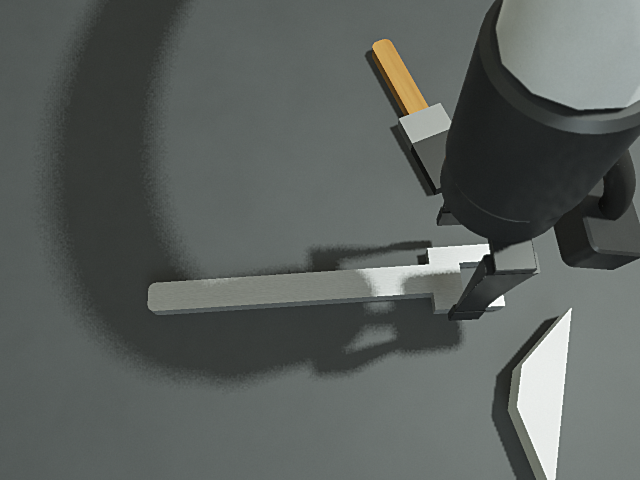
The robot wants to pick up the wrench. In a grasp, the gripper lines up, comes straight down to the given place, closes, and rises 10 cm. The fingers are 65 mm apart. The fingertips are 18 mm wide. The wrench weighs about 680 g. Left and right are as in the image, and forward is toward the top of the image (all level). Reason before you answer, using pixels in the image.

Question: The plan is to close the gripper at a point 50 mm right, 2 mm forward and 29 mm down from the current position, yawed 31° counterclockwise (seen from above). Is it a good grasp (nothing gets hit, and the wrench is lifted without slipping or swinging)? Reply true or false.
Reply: Open fingertips: (488, 243) and (545, 311)
Their height above the table: 8 mm
Way in: a finger hits the wrench at (477, 244).
Answer: false
